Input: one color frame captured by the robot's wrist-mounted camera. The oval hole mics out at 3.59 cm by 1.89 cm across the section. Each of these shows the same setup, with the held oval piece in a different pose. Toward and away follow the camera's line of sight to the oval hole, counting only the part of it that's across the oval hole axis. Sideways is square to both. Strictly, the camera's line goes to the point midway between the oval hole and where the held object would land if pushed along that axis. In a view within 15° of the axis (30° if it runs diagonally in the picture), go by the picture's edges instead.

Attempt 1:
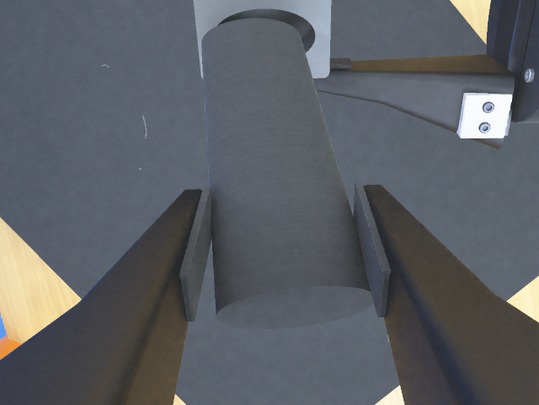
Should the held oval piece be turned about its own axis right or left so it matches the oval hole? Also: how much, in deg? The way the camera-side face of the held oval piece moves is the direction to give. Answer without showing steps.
Left, 1°

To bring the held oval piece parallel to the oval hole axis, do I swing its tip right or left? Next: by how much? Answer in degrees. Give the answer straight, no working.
Right, 7°

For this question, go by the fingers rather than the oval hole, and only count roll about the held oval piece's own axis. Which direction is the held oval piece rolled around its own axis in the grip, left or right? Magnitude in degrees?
Right, 2°

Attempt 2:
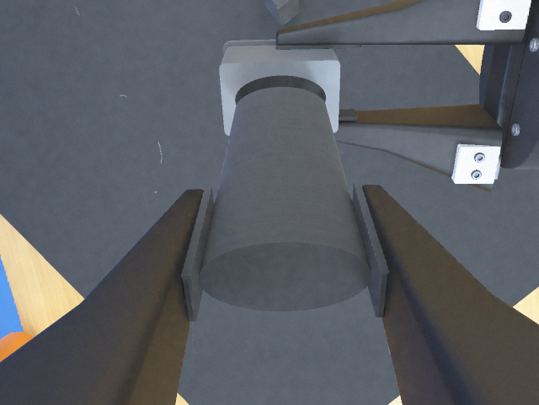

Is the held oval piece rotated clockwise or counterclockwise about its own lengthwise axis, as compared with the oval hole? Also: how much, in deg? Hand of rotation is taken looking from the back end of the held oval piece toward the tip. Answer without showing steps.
0°

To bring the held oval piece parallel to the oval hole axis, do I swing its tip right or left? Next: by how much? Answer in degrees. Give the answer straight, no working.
0°

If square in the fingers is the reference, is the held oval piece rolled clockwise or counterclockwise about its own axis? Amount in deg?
0°

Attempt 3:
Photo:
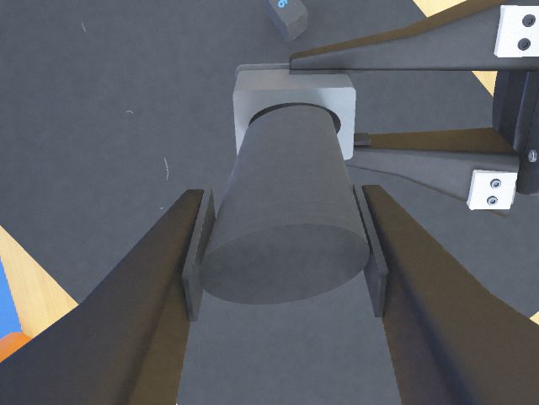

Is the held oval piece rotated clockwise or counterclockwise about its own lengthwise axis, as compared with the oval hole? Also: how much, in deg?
Counterclockwise, 11°

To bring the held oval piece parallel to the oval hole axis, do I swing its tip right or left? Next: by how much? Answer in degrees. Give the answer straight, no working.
Left, 1°

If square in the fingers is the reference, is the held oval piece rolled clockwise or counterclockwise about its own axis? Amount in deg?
Counterclockwise, 11°

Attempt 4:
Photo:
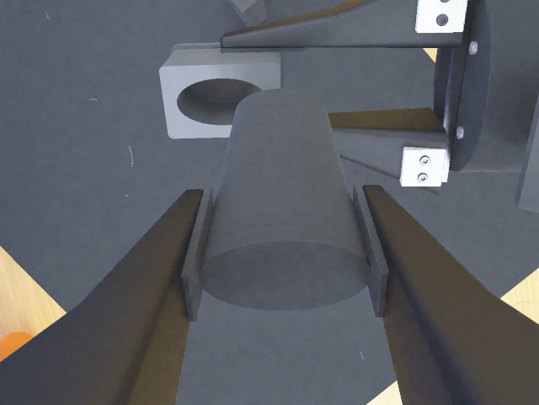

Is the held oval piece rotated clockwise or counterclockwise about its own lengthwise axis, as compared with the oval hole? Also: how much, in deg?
0°

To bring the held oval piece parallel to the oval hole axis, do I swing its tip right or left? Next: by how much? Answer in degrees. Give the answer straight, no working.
0°

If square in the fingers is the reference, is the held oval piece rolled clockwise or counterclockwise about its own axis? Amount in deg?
0°

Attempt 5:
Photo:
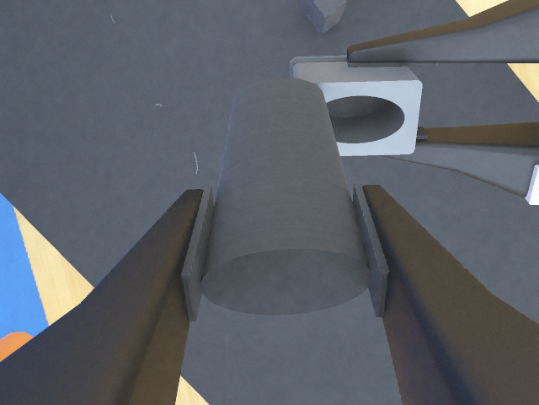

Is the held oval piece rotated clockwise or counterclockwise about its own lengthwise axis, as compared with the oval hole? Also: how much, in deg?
Counterclockwise, 3°

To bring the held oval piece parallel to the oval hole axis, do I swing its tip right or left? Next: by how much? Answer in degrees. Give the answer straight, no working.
0°

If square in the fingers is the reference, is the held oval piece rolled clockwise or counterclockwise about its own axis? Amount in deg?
Counterclockwise, 3°

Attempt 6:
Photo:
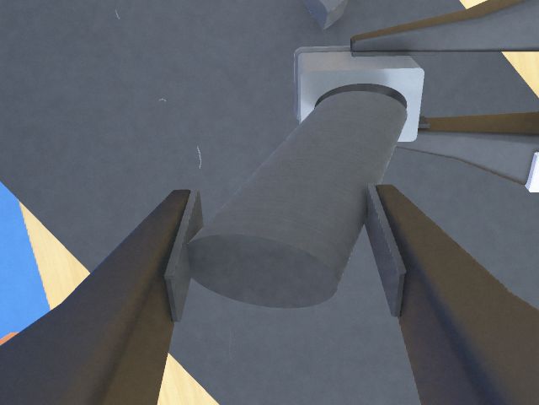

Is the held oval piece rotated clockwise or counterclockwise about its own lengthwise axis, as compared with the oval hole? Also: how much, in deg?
Counterclockwise, 3°

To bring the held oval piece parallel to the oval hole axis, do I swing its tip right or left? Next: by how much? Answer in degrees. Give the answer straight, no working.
Left, 18°

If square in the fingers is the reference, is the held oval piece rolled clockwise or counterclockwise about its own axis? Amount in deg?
Counterclockwise, 3°

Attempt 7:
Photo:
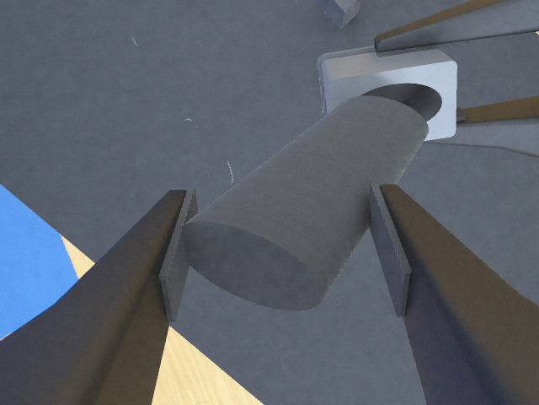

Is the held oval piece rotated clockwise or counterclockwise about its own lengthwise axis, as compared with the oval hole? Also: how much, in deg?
Clockwise, 15°

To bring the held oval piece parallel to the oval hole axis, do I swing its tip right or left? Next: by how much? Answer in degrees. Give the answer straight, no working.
Left, 20°

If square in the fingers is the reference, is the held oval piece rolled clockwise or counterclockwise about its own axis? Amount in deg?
Clockwise, 9°
